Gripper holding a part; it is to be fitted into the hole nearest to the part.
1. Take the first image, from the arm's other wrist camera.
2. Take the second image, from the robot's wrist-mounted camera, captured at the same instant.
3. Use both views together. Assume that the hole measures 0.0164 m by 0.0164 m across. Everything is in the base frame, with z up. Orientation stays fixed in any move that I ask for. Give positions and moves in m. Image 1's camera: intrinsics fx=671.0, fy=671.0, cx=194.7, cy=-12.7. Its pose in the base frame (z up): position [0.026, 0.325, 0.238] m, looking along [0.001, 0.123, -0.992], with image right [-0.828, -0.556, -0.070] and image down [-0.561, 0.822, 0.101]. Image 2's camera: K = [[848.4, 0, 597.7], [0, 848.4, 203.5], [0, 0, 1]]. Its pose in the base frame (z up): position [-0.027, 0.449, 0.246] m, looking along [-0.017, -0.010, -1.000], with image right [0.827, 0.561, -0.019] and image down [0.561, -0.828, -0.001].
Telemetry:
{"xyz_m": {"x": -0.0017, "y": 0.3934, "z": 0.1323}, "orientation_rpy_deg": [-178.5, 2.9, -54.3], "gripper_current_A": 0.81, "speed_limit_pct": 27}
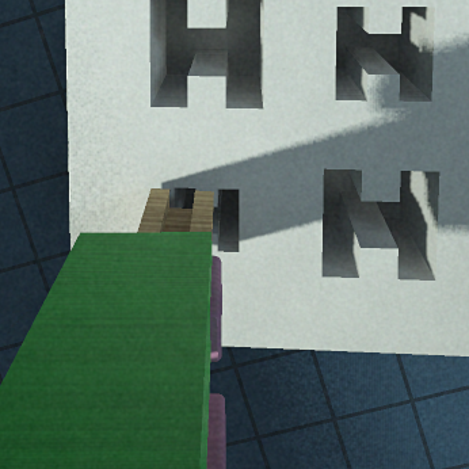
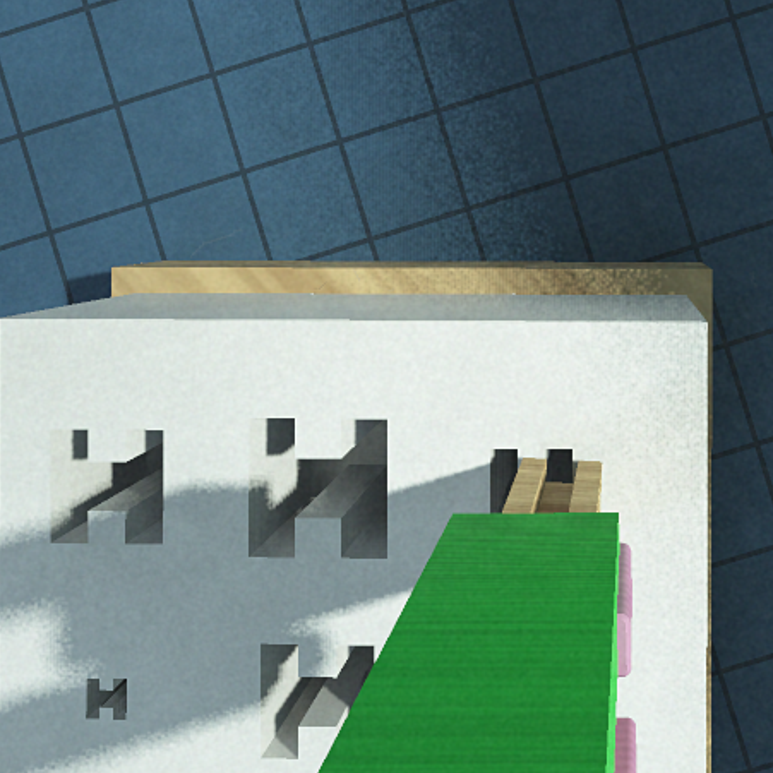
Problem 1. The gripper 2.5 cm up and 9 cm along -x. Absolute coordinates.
{"x": -0.0917, "y": 0.3934, "z": 0.1573}
